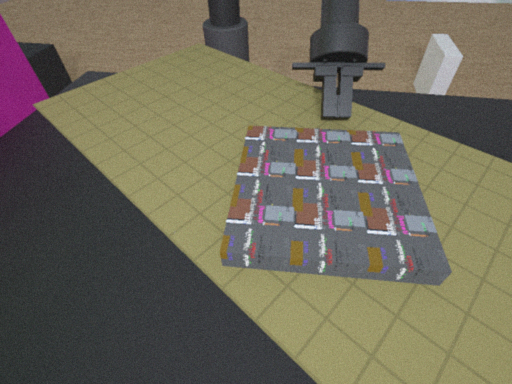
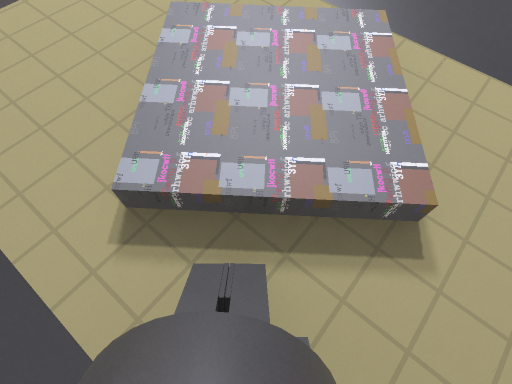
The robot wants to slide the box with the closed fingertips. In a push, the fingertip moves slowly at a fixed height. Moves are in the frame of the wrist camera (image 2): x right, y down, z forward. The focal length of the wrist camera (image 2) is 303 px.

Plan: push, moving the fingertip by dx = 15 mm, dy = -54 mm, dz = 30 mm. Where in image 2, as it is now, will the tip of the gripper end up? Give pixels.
(260, 169)

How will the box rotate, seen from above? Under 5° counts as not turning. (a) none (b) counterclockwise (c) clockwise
a

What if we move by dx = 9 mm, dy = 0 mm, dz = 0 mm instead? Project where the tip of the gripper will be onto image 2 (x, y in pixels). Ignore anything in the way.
(248, 281)

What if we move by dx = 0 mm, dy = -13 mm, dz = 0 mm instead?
(229, 252)

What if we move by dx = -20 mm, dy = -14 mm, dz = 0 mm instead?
(187, 250)
